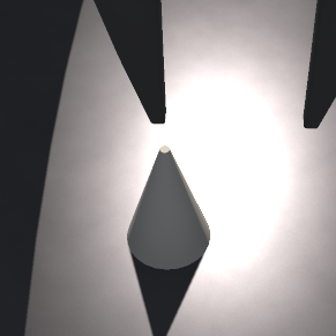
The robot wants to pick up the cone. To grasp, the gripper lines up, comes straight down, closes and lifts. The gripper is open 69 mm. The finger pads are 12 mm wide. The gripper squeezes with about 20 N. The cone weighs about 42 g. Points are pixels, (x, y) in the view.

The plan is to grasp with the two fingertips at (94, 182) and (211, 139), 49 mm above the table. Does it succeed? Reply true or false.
false
